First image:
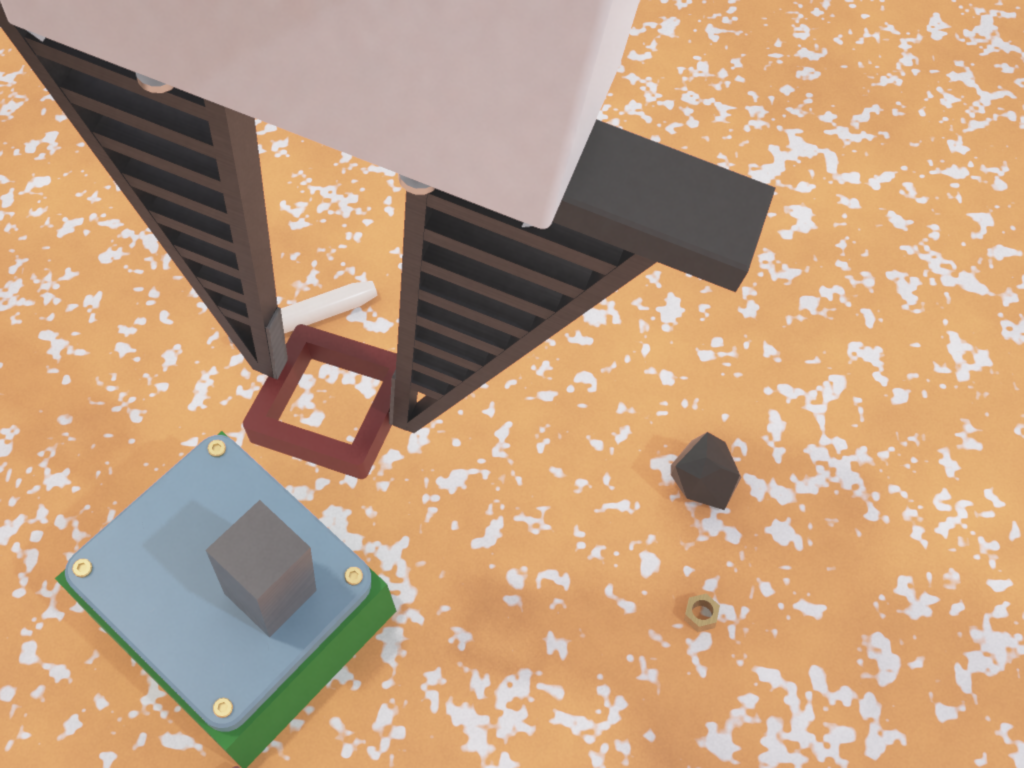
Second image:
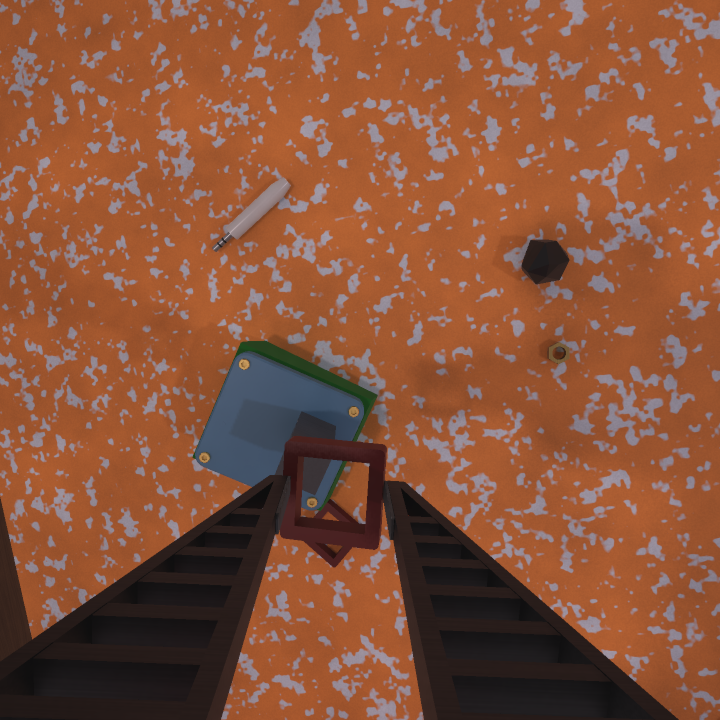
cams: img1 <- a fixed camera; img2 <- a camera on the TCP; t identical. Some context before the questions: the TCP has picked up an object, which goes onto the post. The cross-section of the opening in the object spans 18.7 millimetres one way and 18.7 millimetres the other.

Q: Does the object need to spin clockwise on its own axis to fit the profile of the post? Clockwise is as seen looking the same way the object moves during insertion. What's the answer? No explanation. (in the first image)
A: Yes
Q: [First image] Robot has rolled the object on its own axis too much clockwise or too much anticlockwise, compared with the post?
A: anticlockwise
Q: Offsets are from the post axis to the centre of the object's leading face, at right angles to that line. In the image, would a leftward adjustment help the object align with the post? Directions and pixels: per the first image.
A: Yes
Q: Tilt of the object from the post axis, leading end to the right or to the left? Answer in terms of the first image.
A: Right
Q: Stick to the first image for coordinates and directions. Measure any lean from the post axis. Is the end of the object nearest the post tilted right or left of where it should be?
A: right
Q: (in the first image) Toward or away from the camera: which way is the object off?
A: Away from the camera
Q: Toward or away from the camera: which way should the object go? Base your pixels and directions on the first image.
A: Toward the camera
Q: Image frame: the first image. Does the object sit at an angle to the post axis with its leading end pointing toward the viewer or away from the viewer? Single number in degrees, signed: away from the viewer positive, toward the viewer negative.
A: -8
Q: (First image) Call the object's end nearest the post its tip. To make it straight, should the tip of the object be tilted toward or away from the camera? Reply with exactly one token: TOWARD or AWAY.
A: AWAY
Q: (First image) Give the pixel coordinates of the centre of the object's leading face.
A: [333, 408]
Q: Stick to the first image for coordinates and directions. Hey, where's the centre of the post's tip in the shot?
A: [258, 548]
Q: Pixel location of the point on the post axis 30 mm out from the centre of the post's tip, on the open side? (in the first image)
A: [247, 511]
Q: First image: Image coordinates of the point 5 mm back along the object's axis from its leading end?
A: [329, 395]
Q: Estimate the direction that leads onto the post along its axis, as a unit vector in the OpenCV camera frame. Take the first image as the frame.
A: [-0.12, 0.41, 0.90]
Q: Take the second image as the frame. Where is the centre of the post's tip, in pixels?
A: [303, 466]
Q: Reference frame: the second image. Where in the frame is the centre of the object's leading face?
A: [336, 487]
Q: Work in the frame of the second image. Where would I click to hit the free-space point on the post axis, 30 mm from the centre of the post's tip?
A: [295, 497]
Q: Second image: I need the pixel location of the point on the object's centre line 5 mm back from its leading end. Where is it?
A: [332, 493]
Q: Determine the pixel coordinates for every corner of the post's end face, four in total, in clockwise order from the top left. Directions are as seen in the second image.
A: [291, 437], [333, 455], [315, 495], [273, 477]
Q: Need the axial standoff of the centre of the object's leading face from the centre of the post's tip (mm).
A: 63.3 mm
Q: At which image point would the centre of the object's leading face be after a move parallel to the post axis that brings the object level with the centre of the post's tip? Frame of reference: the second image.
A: [339, 425]
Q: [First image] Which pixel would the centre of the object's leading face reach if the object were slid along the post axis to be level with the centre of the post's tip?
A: [338, 505]
